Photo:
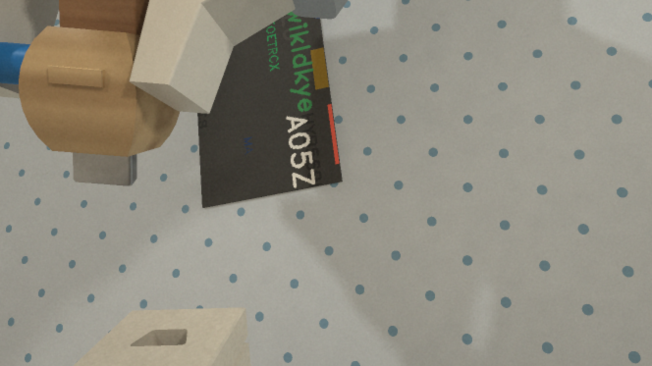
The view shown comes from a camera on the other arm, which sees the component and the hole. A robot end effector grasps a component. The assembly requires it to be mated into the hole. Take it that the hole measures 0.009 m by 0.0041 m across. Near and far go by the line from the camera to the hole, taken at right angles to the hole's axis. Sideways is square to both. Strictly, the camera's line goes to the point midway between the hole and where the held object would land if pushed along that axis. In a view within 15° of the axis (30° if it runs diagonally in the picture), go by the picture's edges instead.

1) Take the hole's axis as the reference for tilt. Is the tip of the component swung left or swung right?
It's swung left.
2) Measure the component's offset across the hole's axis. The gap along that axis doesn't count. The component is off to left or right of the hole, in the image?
Left
